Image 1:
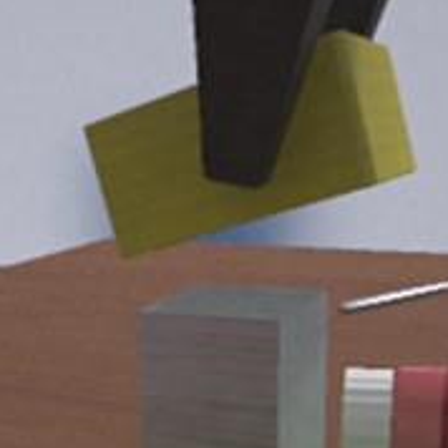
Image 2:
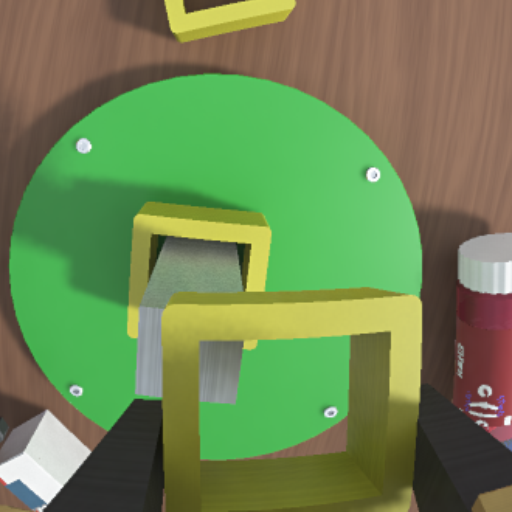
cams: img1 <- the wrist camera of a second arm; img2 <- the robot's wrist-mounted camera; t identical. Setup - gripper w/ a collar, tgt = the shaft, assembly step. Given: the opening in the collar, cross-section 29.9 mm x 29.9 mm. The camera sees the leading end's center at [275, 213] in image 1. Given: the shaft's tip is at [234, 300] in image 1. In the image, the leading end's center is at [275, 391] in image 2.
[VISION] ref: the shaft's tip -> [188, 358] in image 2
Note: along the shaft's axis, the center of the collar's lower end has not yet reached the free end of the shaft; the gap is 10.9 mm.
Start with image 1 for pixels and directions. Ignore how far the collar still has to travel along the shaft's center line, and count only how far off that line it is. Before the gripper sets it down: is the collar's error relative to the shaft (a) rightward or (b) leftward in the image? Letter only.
a

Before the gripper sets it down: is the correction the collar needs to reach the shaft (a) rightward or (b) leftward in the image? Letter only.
b

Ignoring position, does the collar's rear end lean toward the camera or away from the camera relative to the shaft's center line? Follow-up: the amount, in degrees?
Away, 7 degrees

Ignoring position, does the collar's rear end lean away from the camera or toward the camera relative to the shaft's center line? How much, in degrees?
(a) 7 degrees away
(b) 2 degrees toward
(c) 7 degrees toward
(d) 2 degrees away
a

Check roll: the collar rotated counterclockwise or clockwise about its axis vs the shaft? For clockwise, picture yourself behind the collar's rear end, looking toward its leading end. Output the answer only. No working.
Counterclockwise

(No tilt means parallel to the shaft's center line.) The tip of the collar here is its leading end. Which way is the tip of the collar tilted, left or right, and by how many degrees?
Right, 15 degrees

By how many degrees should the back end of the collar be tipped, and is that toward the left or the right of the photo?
15°, toward the right.

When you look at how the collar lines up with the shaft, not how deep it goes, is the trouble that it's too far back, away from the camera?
Yes

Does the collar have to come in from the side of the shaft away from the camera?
Yes

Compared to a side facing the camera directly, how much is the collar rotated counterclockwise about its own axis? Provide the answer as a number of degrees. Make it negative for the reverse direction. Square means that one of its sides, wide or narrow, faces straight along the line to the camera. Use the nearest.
-16
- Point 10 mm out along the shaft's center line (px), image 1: [234, 234]
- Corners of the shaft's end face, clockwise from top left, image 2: [139, 306], [247, 316], [235, 404], [135, 394]
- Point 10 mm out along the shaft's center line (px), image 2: [186, 382]
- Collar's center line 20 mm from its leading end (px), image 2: [296, 426]
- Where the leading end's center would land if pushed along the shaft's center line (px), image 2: [269, 365]
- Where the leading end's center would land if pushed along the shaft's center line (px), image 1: [275, 279]

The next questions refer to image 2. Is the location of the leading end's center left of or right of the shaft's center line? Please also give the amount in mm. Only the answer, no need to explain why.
Right, 17.2 mm
